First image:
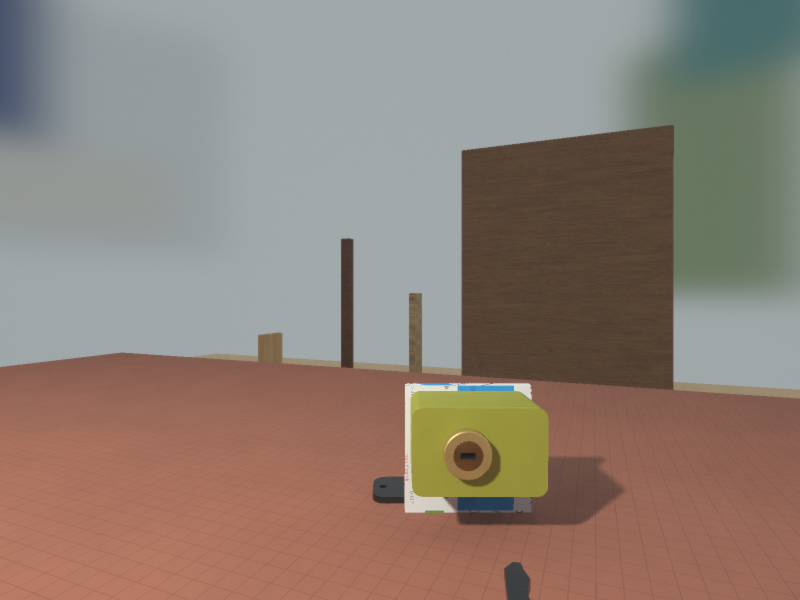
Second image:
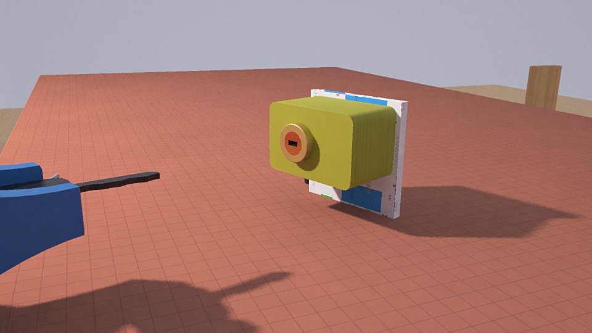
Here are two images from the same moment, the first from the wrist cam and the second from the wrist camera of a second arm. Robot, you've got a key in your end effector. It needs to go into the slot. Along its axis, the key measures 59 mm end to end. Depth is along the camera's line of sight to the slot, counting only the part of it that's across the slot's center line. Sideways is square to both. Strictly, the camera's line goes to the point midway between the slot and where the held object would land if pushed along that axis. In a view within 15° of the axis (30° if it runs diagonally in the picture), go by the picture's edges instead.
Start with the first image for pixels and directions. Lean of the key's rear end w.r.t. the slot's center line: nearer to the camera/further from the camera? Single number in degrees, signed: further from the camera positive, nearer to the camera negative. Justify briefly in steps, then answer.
Tip at (516, 567)
10 mm back along its center line: (520, 593)
If it were straight, that would be at (527, 593)
The difference has a component of 2.9 px nearer to the camera
At about 4.59 px/mm, that's 2.9 / 4.59 = 0.6 mm
Its rear end leans asin(0.6 / 10) = 3° that way, so its tip points further from the camera
Answer: -3
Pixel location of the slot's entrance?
(468, 456)
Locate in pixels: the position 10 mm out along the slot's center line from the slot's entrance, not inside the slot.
(472, 465)
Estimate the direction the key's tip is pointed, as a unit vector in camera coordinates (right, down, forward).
[0.15, 0.00, 0.99]
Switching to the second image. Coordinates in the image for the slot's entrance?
(292, 143)
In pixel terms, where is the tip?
(158, 175)
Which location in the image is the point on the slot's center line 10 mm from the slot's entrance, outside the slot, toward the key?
(278, 146)
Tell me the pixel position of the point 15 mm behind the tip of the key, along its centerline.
(121, 181)
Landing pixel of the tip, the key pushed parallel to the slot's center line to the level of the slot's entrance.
(293, 144)
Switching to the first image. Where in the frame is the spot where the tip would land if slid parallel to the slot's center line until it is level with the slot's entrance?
(469, 456)
